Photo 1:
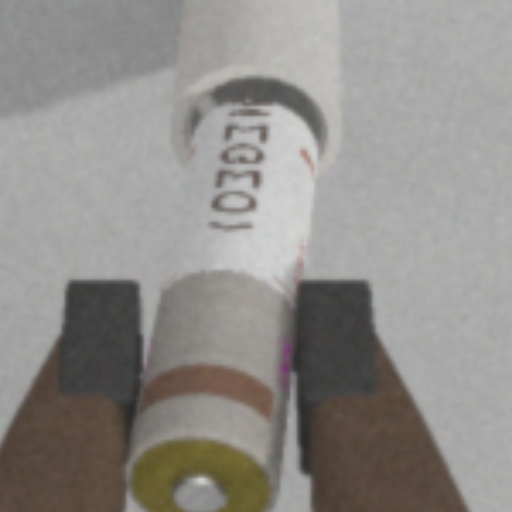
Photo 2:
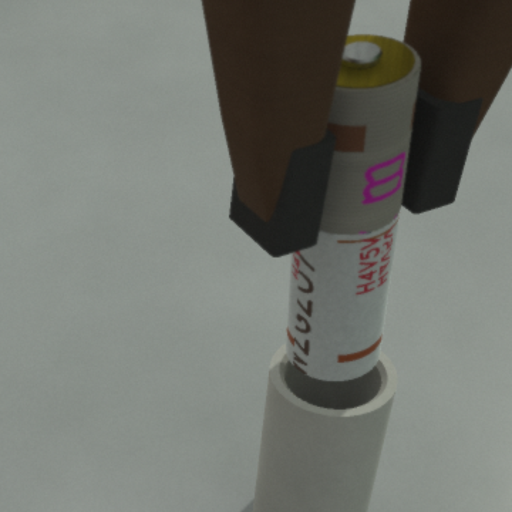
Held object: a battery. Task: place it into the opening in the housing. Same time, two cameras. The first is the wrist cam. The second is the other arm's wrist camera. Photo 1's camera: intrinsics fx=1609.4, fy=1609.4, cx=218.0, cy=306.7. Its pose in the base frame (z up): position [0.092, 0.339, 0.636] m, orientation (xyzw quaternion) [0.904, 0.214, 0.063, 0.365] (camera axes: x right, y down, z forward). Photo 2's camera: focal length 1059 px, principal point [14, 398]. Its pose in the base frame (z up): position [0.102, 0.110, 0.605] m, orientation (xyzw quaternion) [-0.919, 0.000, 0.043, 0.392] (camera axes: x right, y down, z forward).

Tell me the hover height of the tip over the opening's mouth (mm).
4 mm
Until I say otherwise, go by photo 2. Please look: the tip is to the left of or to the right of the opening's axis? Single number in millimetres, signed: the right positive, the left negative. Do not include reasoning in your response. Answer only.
-1
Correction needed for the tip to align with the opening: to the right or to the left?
right
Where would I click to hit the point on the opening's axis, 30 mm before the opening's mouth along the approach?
[360, 215]
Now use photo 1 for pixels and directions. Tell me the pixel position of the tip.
[254, 149]
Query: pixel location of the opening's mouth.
[255, 135]
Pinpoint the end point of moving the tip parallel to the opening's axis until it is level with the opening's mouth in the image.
[255, 128]
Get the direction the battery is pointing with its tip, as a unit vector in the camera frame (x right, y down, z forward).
[0.11, -0.69, 0.72]
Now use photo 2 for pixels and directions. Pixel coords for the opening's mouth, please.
[332, 372]
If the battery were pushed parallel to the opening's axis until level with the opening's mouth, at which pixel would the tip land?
[329, 369]
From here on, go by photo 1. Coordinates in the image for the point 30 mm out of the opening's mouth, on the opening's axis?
[247, 314]
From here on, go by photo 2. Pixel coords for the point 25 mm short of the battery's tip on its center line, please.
[344, 222]
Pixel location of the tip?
[332, 350]
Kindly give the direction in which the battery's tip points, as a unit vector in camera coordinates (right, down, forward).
[0.14, 0.69, 0.71]
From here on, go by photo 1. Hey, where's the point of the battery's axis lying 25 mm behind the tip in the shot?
[230, 299]
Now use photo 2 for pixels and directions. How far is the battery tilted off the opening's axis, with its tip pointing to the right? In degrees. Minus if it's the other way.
+3
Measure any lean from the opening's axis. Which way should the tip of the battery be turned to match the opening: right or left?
Left
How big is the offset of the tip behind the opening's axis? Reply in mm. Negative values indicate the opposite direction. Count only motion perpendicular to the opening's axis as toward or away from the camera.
+1
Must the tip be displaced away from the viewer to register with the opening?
no
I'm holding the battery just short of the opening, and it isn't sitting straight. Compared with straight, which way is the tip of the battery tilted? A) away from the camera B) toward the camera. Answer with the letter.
A
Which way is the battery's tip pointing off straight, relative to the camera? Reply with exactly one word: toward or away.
away
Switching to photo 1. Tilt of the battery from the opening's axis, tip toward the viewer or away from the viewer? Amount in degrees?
0°
